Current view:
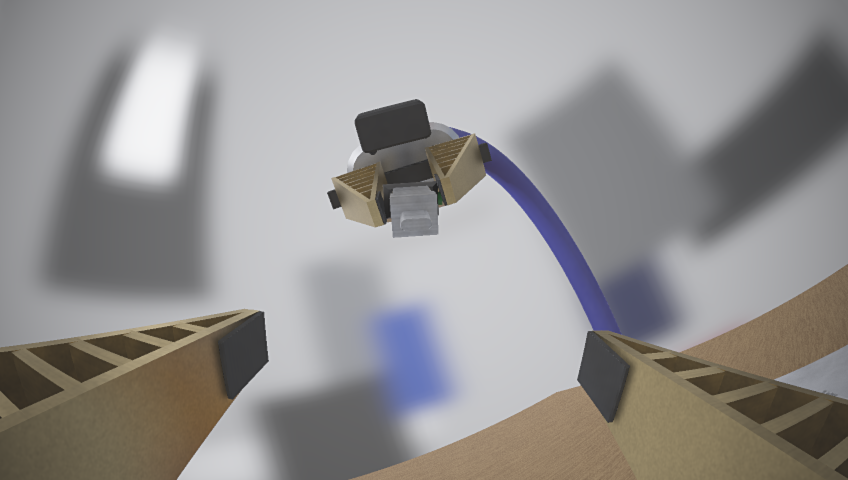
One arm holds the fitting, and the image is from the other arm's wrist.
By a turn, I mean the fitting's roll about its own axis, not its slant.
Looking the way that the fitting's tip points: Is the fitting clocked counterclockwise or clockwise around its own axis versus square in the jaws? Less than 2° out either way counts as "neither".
counterclockwise
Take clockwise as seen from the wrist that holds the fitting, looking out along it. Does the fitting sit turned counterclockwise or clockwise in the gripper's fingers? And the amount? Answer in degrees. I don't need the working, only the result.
counterclockwise, 14°
